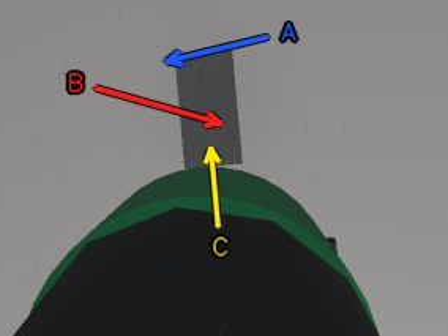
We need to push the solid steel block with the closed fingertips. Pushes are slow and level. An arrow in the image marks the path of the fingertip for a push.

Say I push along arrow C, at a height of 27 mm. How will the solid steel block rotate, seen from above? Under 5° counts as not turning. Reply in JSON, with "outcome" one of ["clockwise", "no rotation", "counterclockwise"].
{"outcome": "no rotation"}

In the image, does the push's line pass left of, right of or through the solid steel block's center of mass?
Through it

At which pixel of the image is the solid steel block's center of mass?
(209, 109)

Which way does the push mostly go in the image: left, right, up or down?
up

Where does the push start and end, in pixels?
From (217, 225) to (210, 148)
